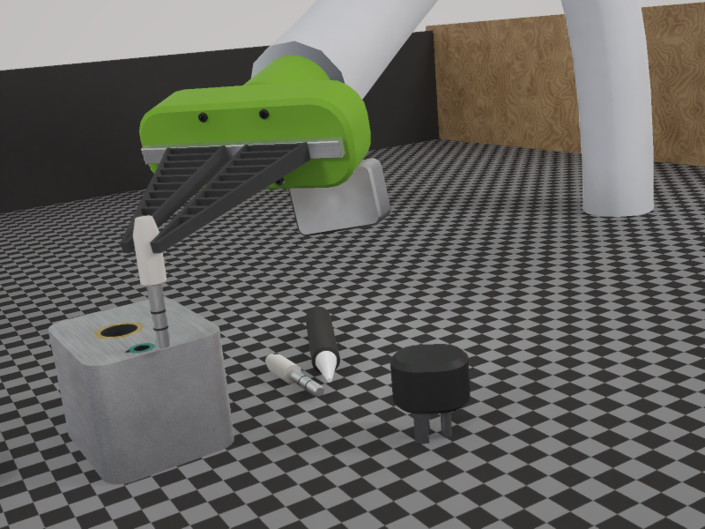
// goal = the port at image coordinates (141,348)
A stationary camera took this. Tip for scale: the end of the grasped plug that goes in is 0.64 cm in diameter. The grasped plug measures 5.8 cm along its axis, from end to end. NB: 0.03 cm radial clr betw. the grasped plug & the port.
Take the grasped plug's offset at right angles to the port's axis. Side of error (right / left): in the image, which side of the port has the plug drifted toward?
Right
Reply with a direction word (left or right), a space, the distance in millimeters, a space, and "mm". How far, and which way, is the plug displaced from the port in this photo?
right 9 mm
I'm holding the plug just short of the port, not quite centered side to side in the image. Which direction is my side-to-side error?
Rightward.
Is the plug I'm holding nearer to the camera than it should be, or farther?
It's nearer than it should be.
